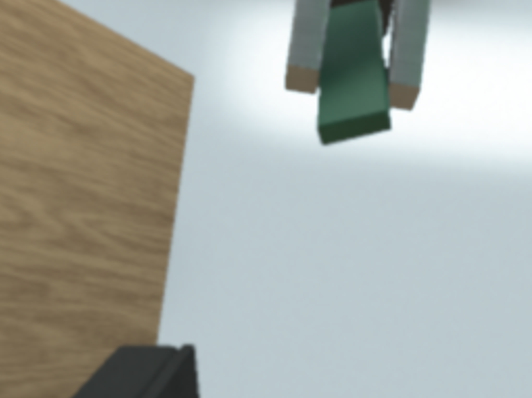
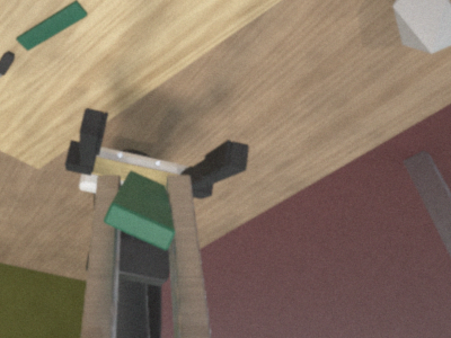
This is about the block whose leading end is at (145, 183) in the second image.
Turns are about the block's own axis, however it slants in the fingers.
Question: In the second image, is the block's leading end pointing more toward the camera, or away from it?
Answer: Away
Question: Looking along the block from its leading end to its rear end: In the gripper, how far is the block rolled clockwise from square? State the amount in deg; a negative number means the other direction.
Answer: -24
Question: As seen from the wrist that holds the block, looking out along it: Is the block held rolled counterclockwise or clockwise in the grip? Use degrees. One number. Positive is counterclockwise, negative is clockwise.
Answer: -24
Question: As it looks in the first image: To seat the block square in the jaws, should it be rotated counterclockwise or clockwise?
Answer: Clockwise
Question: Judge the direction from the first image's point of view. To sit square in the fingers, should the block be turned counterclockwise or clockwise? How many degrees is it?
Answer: Clockwise, 24°
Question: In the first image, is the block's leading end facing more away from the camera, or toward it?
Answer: Toward
